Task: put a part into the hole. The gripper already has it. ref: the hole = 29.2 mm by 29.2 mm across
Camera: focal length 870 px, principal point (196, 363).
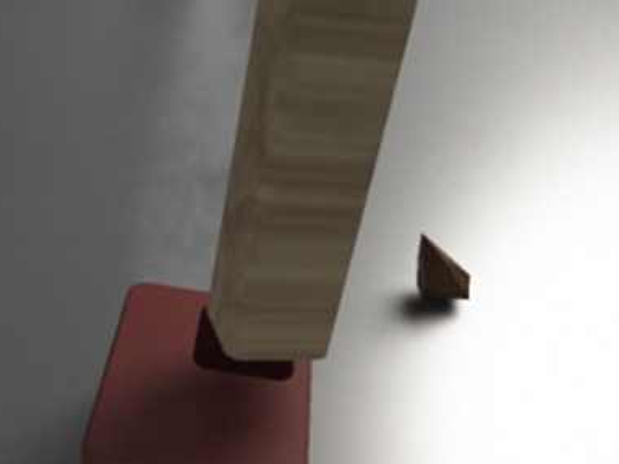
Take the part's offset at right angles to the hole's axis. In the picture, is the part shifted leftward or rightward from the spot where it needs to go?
It's shifted rightward.

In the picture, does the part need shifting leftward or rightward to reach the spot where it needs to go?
It needs shifting leftward.

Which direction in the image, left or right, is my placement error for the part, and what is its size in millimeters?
Right, 5 mm

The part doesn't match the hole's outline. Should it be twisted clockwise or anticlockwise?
clockwise

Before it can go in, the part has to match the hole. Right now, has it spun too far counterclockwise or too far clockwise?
counterclockwise

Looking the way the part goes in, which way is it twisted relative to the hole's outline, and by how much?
Counterclockwise, 18.4°

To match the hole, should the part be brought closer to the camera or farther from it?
Farther

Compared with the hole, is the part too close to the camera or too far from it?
Too close

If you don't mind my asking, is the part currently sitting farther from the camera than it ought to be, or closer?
closer

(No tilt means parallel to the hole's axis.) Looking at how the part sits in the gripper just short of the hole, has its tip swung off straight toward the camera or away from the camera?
Its tip has swung 10.1° toward the camera.

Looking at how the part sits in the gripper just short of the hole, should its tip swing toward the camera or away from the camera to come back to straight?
Its tip should swing 10.1° away from the camera.

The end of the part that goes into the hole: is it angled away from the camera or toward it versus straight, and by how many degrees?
Toward the camera, 10.1°
